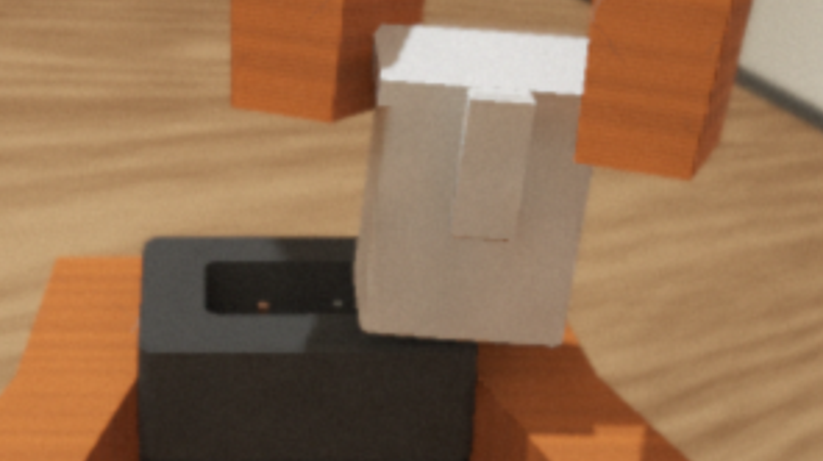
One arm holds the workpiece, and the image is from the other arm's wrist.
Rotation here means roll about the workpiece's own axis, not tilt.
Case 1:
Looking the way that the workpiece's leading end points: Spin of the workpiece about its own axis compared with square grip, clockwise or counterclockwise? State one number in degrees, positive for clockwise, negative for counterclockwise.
-21
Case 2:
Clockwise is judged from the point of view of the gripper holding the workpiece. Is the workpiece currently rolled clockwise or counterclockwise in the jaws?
counterclockwise
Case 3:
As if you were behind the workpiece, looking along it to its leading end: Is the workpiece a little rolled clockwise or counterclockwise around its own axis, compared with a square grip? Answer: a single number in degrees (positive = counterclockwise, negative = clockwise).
21
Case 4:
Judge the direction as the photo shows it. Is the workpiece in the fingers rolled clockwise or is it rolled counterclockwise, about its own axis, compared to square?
counterclockwise
